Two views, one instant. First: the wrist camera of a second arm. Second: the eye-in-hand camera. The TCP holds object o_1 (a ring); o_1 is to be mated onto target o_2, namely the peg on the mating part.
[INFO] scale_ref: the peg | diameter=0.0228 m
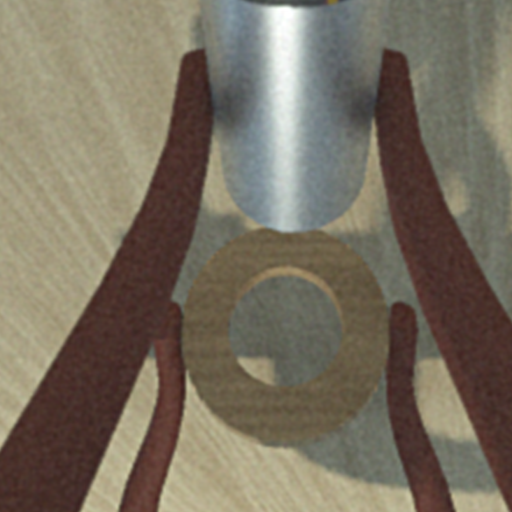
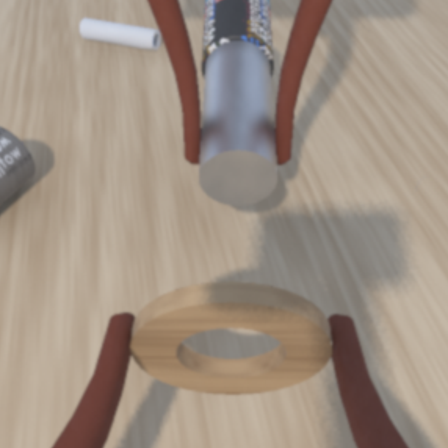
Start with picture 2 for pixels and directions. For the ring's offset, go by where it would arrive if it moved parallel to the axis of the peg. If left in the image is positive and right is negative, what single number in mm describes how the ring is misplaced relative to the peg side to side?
+2 mm
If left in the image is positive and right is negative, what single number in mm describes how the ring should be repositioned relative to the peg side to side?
-2 mm
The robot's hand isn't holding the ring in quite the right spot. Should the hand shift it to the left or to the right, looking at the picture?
It should shift it to the right.
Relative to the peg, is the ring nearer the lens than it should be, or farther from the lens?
Nearer
